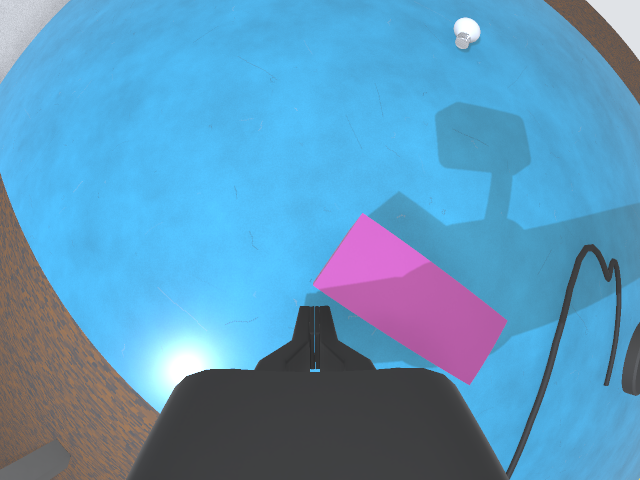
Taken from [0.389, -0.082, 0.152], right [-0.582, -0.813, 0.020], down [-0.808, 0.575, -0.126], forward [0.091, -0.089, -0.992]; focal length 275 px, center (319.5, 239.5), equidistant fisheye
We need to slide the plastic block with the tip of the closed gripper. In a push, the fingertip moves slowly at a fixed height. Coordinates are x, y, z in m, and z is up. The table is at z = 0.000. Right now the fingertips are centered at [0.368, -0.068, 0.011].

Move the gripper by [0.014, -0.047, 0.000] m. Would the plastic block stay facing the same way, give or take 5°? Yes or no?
No
